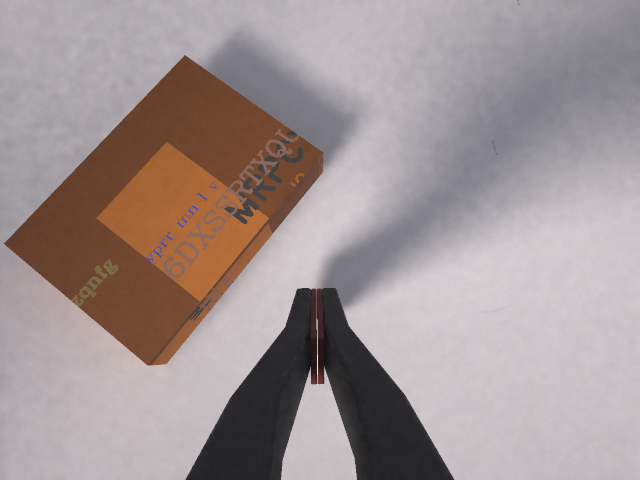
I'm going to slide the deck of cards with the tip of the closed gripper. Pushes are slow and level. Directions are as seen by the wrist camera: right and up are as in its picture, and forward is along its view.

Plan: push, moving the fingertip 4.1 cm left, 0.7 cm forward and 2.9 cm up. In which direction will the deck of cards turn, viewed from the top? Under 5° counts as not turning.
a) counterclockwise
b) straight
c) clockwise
b

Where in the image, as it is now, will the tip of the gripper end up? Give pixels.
(193, 217)

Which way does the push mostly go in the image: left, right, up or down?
left
